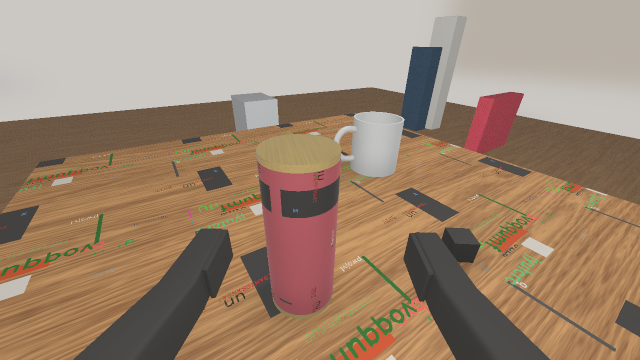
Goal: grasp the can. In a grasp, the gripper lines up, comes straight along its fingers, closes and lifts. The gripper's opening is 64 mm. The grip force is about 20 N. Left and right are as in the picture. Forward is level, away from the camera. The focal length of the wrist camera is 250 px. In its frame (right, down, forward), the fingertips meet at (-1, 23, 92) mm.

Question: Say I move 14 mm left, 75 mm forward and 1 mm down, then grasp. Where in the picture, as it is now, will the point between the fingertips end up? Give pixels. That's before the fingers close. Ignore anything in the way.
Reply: (296, 161)

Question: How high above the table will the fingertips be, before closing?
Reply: 126 mm

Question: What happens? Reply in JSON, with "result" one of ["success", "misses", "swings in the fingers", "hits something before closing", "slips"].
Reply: {"result": "success"}

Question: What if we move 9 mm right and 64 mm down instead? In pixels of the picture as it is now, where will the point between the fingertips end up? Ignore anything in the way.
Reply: (334, 343)

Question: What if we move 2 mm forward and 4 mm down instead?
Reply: (317, 248)
